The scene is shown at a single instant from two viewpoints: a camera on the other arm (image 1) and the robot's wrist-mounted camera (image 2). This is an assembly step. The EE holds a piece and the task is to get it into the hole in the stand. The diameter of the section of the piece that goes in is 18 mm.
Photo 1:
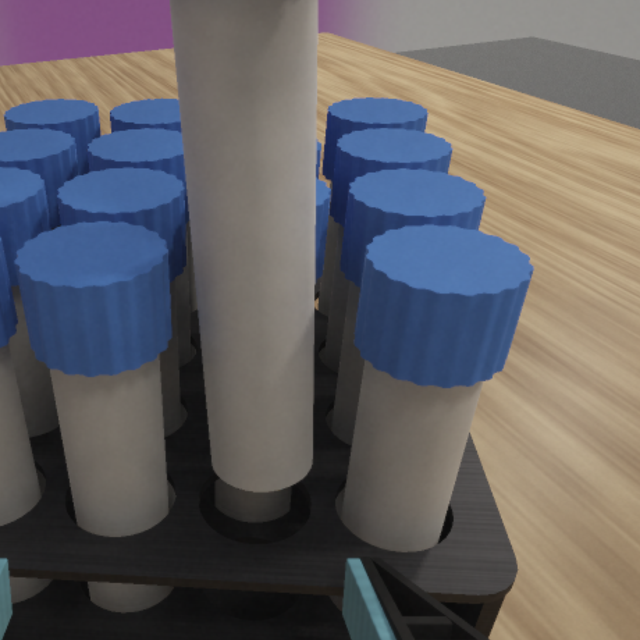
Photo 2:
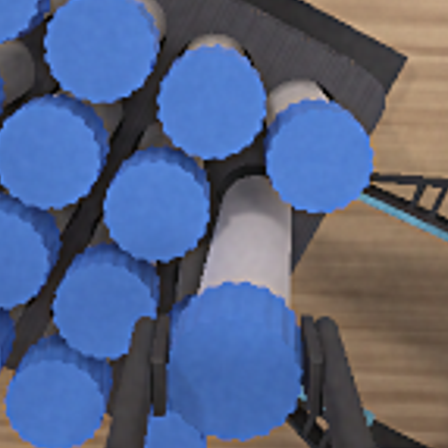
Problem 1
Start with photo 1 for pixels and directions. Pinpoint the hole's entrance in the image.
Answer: (254, 500)
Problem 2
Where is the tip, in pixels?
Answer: (261, 462)
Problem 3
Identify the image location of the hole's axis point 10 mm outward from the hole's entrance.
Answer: (256, 461)
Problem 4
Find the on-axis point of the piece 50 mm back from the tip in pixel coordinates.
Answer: (250, 186)
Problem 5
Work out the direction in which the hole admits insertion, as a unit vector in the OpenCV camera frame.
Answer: [0.03, 0.80, 0.60]
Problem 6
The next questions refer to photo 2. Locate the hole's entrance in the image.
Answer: (254, 202)
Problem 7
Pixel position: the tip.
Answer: (256, 208)
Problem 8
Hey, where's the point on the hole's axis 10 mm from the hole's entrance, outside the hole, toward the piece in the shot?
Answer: (255, 212)
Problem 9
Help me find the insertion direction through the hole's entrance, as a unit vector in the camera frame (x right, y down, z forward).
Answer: [0.00, -0.24, 0.97]
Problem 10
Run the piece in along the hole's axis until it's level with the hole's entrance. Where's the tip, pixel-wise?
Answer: (255, 198)
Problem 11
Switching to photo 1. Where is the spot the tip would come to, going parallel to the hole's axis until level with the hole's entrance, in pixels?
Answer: (260, 499)
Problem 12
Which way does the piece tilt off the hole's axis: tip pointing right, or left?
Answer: right
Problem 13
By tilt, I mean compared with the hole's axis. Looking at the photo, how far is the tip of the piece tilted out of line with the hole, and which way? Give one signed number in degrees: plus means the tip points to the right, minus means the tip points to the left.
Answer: 4°
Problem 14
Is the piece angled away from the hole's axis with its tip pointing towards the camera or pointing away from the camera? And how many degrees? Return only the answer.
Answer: towards, 3°
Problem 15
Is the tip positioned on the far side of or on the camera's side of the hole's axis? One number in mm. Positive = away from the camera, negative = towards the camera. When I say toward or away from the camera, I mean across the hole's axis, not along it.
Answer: +0.4
